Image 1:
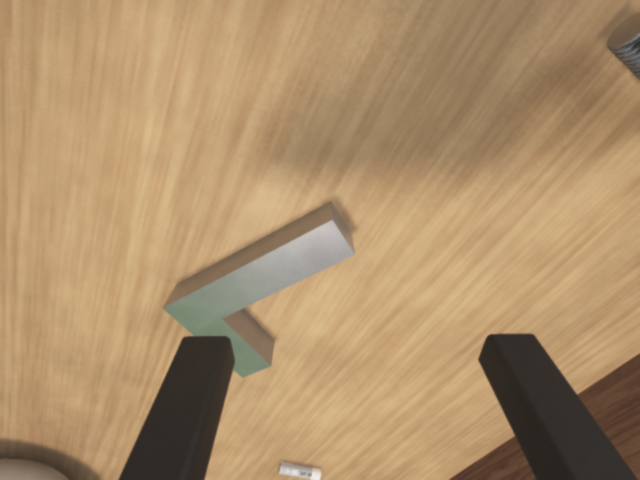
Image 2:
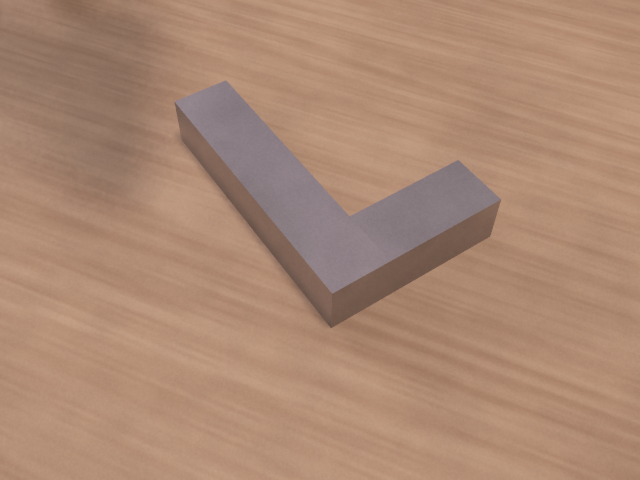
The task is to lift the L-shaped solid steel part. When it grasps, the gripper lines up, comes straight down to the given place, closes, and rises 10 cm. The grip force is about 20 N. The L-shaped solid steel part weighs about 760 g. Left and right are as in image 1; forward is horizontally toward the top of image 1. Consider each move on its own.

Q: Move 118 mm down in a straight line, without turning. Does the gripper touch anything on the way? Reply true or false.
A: true

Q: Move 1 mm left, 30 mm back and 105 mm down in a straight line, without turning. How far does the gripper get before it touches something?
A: About 86 mm

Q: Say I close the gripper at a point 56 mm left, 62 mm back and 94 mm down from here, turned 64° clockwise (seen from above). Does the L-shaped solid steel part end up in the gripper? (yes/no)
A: yes

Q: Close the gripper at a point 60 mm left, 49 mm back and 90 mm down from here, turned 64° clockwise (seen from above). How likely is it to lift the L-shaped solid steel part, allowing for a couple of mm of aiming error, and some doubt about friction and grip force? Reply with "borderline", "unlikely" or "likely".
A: likely

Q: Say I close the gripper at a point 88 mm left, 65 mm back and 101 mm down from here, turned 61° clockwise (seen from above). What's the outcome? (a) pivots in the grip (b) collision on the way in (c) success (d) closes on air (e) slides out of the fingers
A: b

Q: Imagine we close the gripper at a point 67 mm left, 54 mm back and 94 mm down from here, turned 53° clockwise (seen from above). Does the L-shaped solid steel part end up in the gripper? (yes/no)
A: yes

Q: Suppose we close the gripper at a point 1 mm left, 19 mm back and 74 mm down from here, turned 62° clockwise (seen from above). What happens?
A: The fingers miss it, and close on air.

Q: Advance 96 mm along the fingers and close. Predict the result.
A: A finger catches its edge, and pushes it aside.

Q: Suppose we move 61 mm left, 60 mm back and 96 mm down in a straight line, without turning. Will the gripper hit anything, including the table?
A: Yes.

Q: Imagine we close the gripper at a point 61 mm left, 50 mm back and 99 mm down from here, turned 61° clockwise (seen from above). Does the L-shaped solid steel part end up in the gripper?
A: Yes.

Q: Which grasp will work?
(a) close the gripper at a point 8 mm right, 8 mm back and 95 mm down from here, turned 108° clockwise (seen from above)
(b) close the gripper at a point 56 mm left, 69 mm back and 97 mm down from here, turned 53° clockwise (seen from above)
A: (b)
